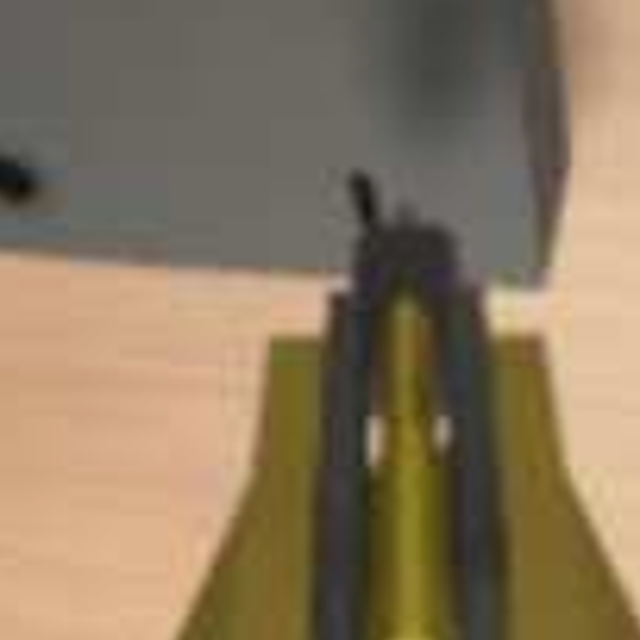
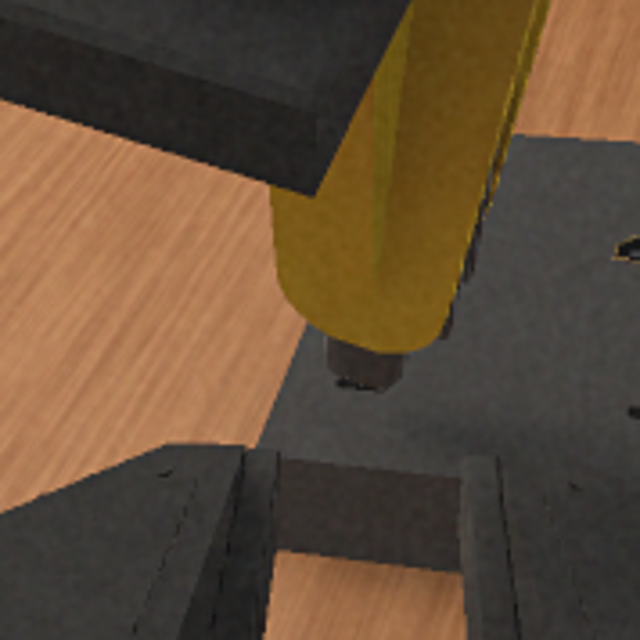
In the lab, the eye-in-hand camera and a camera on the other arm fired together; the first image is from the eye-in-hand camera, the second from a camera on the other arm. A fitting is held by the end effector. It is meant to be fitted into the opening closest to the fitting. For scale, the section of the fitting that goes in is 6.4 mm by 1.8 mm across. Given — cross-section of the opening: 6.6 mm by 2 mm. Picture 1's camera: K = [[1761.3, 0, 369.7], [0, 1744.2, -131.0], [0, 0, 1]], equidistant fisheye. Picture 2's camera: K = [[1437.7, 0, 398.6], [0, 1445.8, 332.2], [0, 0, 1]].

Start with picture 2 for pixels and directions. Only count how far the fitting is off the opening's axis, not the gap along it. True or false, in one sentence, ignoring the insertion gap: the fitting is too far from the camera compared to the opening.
False, it is not too far from the camera.
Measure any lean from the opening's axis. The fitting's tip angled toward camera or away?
away
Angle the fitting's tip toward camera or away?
toward
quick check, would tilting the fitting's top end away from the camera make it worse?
no
